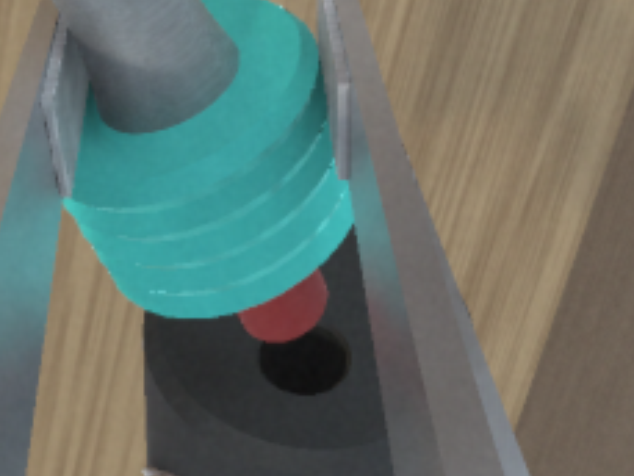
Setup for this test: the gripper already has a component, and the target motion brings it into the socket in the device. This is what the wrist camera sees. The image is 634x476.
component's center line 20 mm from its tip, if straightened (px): [295, 190]
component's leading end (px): [285, 305]
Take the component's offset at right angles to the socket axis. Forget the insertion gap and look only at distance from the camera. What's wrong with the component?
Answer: Too close to the camera.
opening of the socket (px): [303, 354]
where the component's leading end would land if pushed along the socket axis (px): [279, 372]
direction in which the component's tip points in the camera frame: [0.33, 0.77, 0.55]
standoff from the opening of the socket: 14 mm
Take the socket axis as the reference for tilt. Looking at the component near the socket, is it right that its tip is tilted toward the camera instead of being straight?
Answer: No
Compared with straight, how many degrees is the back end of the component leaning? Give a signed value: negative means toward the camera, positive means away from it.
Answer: -4°
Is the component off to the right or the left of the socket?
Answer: It's off to the left.
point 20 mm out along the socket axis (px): [313, 252]
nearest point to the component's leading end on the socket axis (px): [309, 287]
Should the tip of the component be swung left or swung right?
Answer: It should be swung left.
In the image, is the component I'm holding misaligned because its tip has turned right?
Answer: Yes
